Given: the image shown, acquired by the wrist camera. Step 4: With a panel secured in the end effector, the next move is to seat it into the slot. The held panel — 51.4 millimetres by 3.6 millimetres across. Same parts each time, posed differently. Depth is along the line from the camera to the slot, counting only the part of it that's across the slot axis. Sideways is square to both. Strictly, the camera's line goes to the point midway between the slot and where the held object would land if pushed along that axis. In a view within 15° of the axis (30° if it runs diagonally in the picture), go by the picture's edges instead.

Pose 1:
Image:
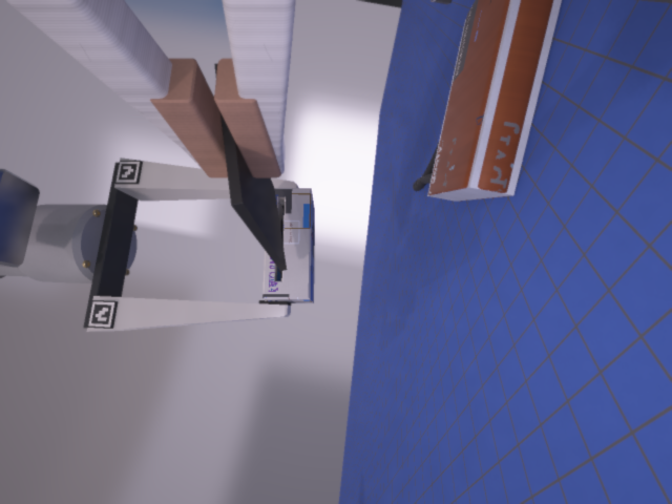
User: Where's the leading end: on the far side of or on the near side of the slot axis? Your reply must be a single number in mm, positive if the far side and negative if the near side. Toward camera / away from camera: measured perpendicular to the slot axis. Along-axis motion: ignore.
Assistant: 3.5
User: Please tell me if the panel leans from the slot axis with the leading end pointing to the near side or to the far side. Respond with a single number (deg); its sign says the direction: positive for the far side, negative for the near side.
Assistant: -3
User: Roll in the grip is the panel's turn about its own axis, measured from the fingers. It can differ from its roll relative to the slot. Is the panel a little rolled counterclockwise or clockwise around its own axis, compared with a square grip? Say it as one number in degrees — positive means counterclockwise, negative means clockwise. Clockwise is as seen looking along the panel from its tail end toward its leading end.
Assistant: 11
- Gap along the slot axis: 8.8 mm

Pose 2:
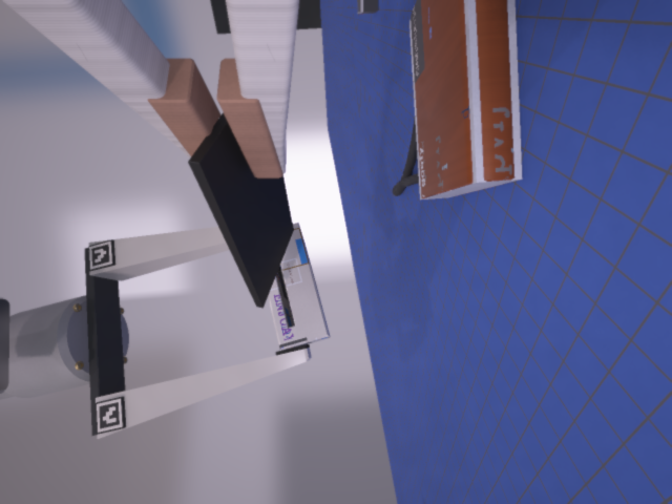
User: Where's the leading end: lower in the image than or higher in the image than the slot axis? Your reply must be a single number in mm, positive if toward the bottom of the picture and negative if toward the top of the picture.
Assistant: -7.1
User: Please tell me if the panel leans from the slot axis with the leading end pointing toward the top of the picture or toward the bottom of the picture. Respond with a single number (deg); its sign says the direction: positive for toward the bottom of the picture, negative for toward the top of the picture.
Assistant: 19
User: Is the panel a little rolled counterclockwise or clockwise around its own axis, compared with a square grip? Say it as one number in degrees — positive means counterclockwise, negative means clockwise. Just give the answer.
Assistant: -13
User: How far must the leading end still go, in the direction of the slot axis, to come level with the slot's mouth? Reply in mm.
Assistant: Can't tell exactly from nearly end-on: roughly 0 to 19 mm. A look from the side would settle it.

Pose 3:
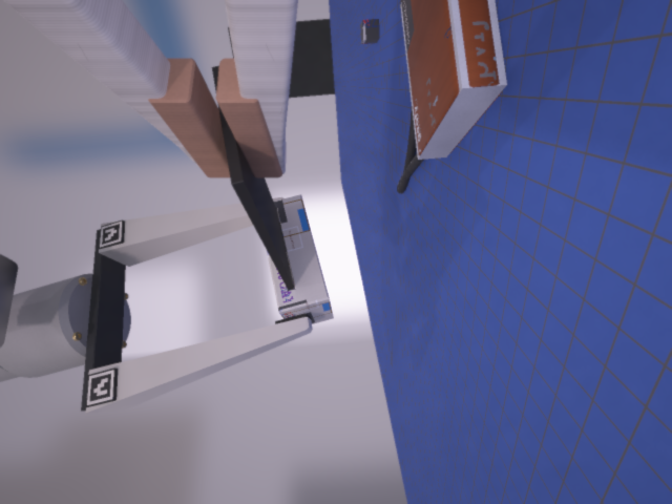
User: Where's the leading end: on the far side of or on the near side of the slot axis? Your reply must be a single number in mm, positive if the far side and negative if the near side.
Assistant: 0.2
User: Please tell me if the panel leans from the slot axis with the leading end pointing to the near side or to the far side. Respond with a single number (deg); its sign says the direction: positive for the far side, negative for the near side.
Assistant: 0
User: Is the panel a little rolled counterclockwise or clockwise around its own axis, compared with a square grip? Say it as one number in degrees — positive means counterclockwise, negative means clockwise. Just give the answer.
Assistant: 15
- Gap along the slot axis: 0.2 mm

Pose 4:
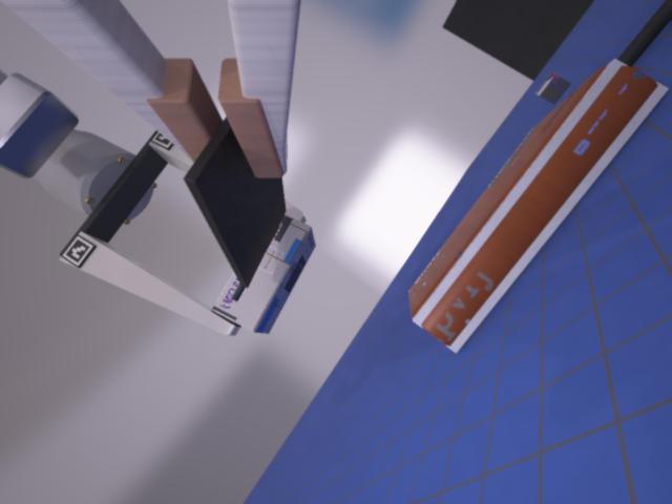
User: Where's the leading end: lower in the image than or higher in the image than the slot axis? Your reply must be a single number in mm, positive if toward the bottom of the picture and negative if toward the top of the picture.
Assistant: -6.1
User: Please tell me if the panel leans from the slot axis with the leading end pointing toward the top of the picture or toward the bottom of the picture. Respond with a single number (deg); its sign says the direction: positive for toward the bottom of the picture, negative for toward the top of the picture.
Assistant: 10
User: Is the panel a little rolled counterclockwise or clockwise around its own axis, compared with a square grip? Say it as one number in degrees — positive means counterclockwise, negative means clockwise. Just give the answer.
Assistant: -20
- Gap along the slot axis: 6.9 mm

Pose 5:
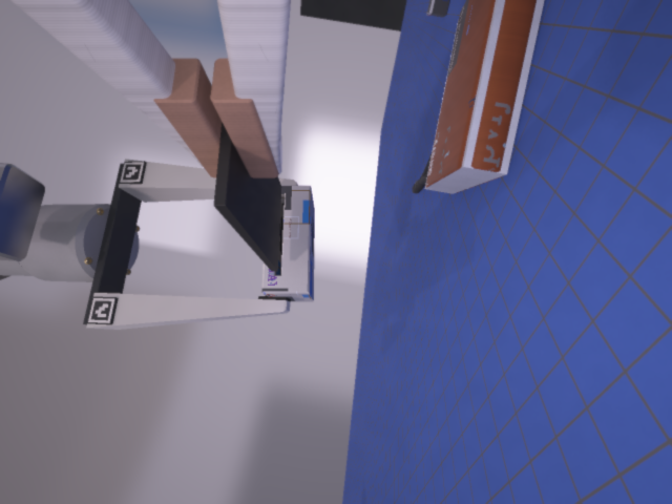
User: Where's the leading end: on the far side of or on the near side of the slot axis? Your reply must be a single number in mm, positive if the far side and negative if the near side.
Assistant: 0.0
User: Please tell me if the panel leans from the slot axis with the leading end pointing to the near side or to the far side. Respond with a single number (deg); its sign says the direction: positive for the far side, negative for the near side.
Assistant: 0
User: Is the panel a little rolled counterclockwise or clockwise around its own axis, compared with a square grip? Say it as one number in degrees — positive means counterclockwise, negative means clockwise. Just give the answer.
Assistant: 0
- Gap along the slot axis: 10.2 mm

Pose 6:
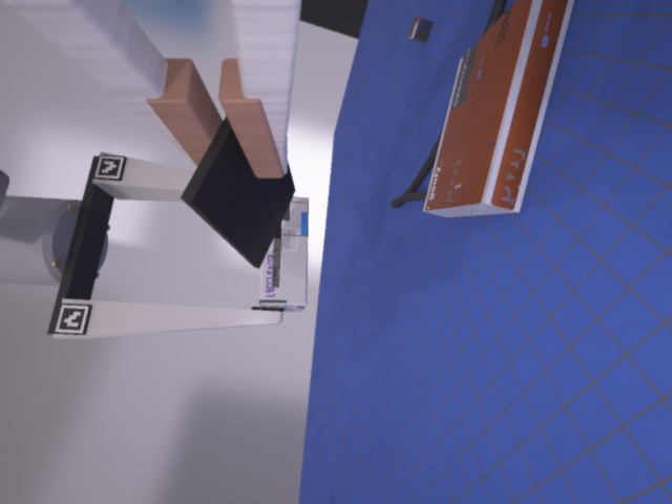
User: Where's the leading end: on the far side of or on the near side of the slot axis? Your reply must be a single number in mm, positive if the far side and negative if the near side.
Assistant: 6.7
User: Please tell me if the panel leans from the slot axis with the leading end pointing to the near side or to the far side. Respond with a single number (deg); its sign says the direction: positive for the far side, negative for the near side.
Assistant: 0
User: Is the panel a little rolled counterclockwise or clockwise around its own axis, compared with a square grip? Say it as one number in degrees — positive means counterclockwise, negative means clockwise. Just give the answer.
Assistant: -22
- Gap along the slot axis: 10.8 mm

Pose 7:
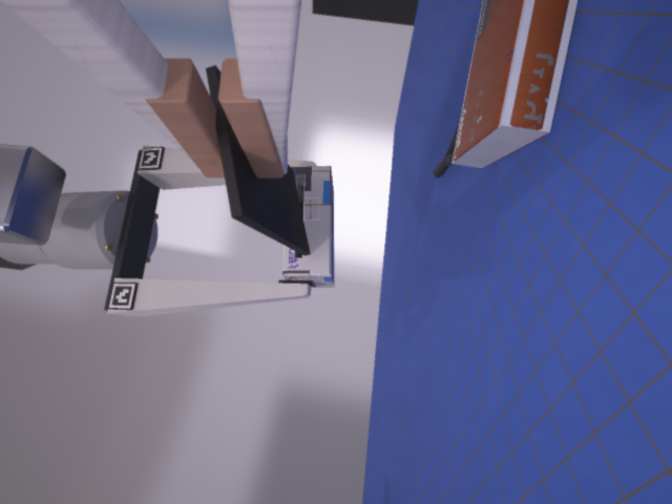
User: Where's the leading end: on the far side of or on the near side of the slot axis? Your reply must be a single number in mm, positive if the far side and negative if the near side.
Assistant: 0.2
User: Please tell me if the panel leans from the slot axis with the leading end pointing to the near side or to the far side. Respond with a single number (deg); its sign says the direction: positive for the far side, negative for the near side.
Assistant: 5
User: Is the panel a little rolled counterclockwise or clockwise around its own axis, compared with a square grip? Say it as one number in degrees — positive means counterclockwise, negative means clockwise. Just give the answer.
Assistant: 13
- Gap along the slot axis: 2.9 mm

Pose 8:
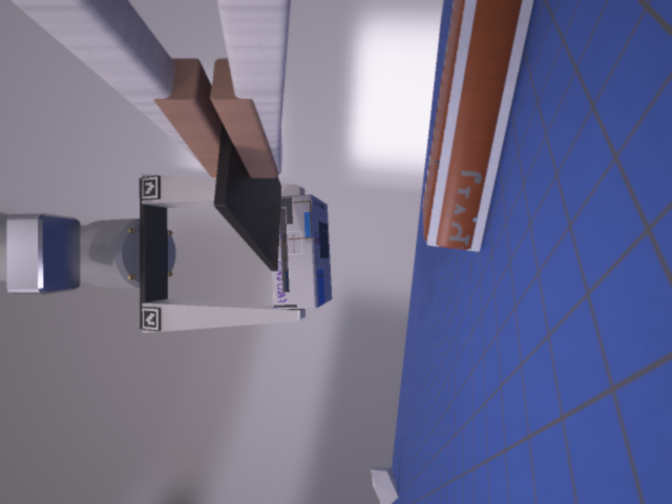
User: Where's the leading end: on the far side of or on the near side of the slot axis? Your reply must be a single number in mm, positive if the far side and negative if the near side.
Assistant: 1.8
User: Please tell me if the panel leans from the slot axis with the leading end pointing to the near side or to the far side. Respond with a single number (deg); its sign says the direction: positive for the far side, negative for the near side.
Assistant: 10
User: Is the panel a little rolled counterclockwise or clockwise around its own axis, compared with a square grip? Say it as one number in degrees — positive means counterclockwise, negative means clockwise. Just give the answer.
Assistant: 0
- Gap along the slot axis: 11.3 mm
